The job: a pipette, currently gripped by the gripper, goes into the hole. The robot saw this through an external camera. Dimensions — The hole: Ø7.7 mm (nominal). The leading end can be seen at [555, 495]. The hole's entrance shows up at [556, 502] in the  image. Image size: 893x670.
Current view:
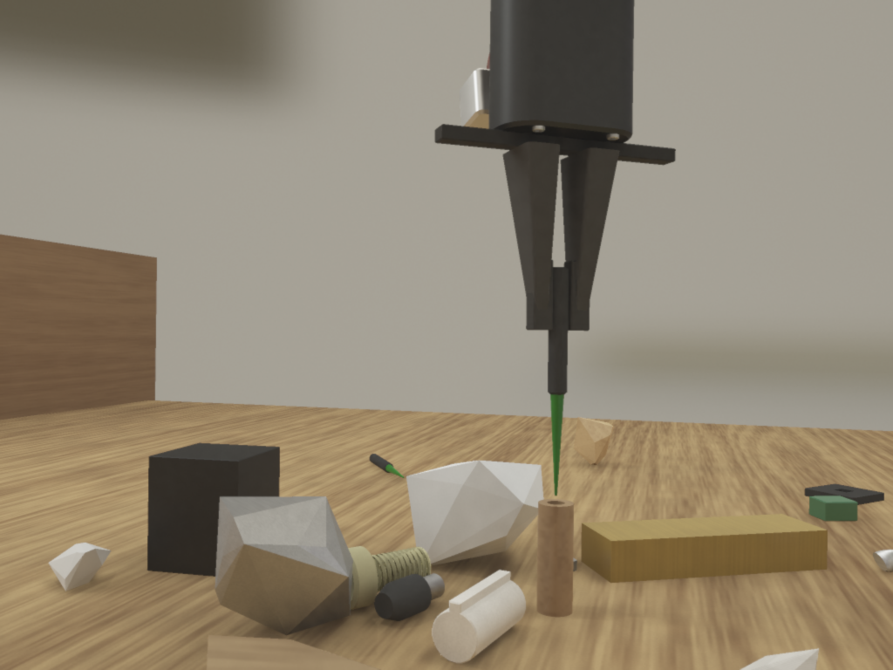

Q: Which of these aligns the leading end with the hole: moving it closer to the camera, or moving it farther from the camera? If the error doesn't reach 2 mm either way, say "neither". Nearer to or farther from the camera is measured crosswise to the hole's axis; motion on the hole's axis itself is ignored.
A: neither
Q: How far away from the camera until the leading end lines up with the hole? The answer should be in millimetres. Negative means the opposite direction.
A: 0
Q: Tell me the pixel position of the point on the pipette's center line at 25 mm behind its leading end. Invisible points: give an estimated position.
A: [556, 436]
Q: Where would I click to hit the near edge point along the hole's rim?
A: [555, 504]
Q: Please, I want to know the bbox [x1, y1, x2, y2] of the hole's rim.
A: [546, 500, 565, 504]
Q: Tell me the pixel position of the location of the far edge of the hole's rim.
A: [556, 500]
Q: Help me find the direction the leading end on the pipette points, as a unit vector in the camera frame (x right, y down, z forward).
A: [-0.01, 1.00, 0.00]
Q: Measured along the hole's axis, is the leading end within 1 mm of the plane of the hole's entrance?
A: No
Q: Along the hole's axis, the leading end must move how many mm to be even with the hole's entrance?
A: 3 mm
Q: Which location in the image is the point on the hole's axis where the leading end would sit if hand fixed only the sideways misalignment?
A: [556, 495]
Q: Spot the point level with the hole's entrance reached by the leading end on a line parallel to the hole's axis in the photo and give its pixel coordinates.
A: [555, 502]
